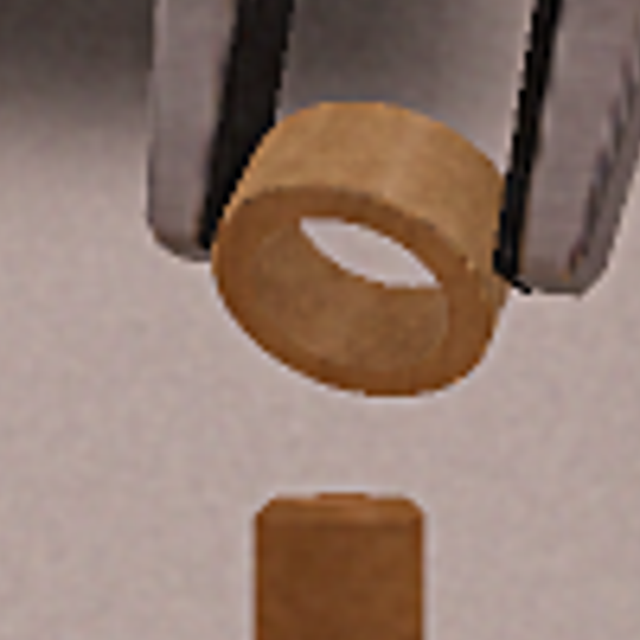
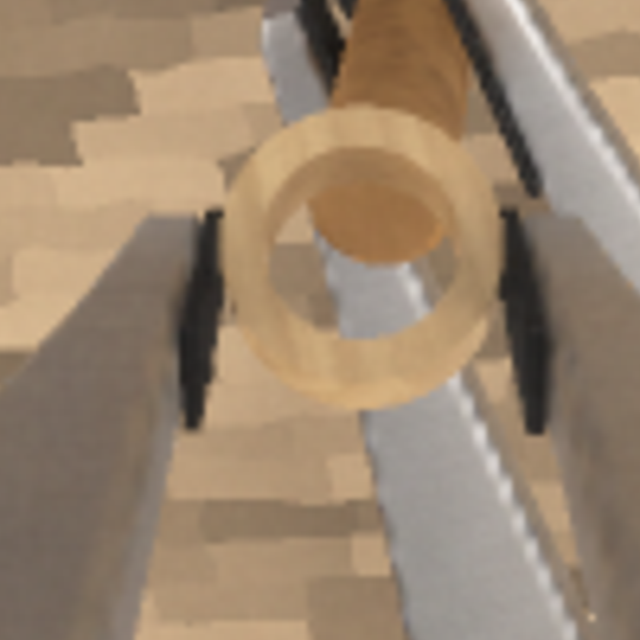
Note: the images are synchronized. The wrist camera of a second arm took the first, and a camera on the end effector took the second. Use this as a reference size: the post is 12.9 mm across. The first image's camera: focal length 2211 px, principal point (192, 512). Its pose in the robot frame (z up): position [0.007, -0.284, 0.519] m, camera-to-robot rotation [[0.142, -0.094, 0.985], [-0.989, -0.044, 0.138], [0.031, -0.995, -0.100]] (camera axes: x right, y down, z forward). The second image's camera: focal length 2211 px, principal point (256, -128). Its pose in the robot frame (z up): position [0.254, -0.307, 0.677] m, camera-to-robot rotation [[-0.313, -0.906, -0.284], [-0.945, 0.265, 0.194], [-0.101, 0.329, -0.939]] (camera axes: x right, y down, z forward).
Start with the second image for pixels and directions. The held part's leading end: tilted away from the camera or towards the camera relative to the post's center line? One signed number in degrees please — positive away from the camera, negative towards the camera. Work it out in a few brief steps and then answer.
Leading end at (363, 273)
10 mm back along its center line: (360, 237)
If it were straight, that would be at (350, 338)
The difference has a component of 80.9 px towards the camera
At about 11.4 px/mm, that's 80.9 / 11.4 = 7.1 mm
Its tail end leans asin(7.1 / 10) = 45° that way, so its leading end points away from the camera
Answer: 45

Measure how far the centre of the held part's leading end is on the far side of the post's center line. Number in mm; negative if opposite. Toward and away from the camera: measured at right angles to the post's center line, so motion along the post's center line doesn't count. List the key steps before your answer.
The second image: leading end at (363, 273), post at (379, 207)
The first image: leading end at (348, 297), post at (339, 499)
Let g be the gap along the axis, d the offset away from the second image's camera, and s the offset to the right in the second image
s ≈ -0.3 mm
In the second image it looks 5.4 mm out along the axis: 0.47 g + 0.88 d = 5.4
In the first image it looks 14.9 mm out along the axis: 1.0 g - 0.07 d - 0.04 s = 14.9
Solving: g = 14.8 mm, d = -1.7 mm
Answer: -1.7

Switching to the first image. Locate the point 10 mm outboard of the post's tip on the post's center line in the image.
(338, 363)

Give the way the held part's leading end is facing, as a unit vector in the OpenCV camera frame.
[-0.35, 0.75, -0.56]

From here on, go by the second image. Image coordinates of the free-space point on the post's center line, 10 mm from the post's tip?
(368, 264)

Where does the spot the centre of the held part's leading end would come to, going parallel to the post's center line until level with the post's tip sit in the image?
(379, 189)

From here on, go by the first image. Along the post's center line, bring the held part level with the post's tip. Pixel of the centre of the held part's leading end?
(349, 497)

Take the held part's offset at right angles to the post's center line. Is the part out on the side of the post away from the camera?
Yes
